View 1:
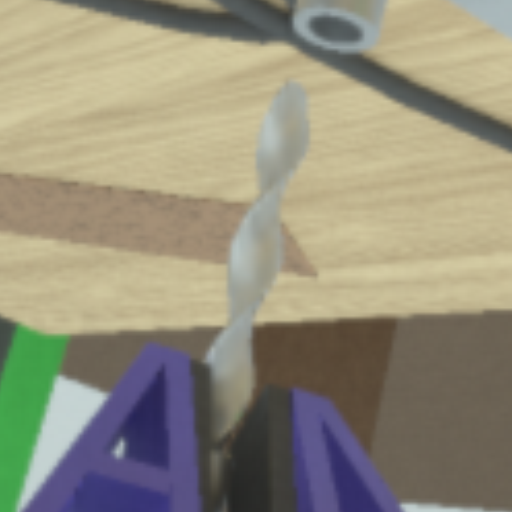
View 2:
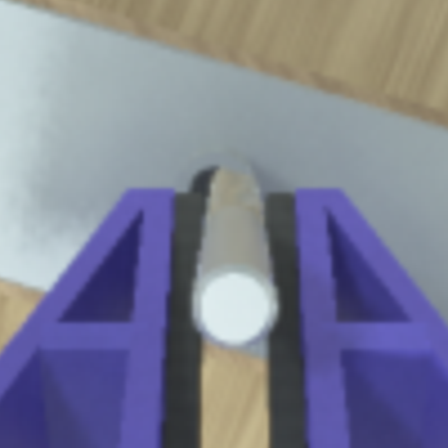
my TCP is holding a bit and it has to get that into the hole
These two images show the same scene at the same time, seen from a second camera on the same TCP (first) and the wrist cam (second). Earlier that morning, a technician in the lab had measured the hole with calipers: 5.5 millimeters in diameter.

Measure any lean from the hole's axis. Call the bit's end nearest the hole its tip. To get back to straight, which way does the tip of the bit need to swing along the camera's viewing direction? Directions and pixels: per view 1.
Toward the camera
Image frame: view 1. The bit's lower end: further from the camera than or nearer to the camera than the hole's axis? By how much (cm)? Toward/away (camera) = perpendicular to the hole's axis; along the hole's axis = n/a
0.0 cm
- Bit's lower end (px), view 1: (295, 92)
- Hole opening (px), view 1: (335, 29)
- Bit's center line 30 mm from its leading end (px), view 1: (222, 398)
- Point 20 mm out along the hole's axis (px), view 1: (288, 221)
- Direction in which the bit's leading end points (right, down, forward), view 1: [0.23, -0.89, 0.39]
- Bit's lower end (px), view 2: (234, 187)
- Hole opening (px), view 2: (215, 193)
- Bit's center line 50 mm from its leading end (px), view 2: (234, 270)
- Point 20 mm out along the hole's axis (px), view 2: (212, 210)
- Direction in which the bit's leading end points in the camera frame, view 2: [0.00, 0.05, 1.00]
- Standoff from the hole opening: 0.7 cm
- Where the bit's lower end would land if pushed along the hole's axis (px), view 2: (234, 182)
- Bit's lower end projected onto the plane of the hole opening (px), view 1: (311, 26)
